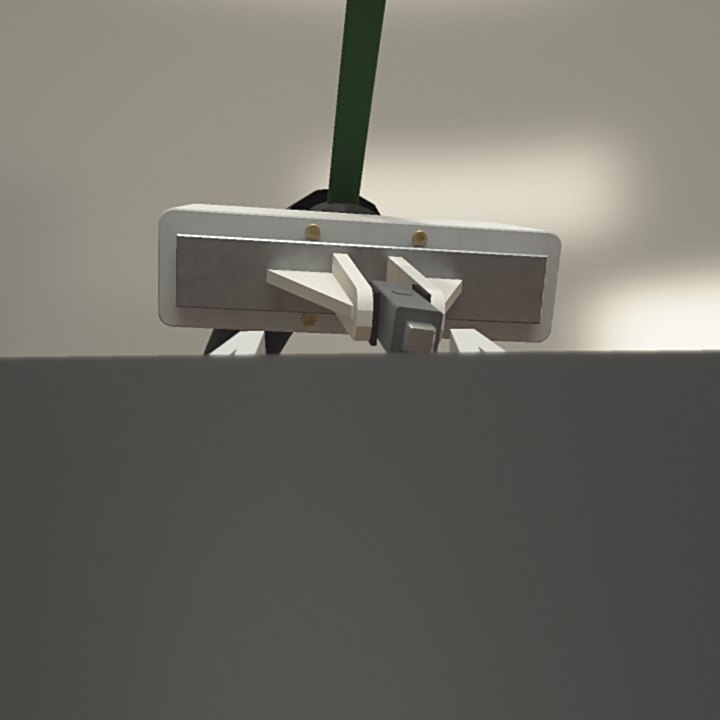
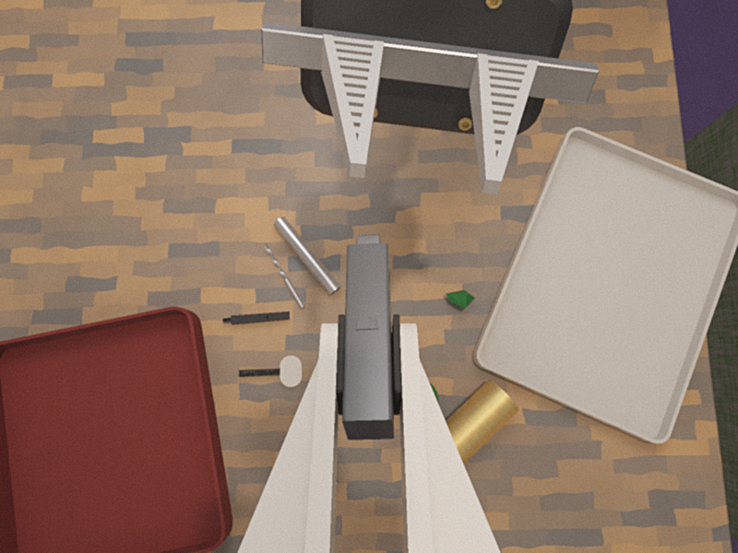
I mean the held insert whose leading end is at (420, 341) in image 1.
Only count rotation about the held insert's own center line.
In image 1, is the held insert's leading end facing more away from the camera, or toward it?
Toward
